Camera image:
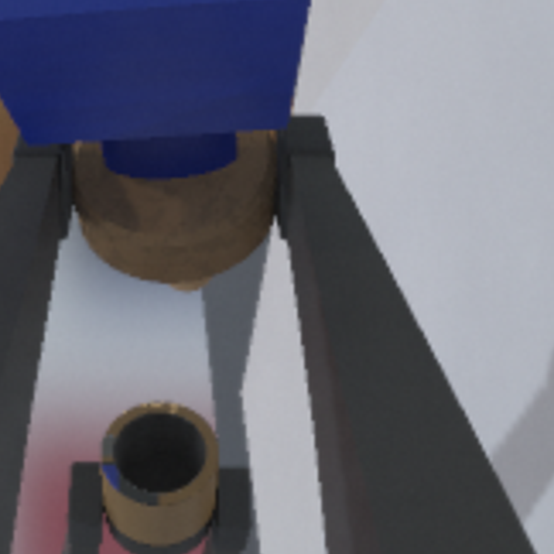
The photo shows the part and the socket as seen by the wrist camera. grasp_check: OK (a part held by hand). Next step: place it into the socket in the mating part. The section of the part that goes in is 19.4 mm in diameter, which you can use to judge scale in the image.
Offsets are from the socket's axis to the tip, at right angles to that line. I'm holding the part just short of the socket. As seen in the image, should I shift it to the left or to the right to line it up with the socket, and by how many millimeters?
To the left, 5.0 mm

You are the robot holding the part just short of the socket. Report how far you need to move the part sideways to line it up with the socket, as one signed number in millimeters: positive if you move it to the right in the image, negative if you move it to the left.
-5.0 mm

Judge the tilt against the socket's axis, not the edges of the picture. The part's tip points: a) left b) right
b

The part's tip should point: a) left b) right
a

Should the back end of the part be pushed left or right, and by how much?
Right, 6°

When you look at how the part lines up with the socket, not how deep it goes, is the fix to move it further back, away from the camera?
No

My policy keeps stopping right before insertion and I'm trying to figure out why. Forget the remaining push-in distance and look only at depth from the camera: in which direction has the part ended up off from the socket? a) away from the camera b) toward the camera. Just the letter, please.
a
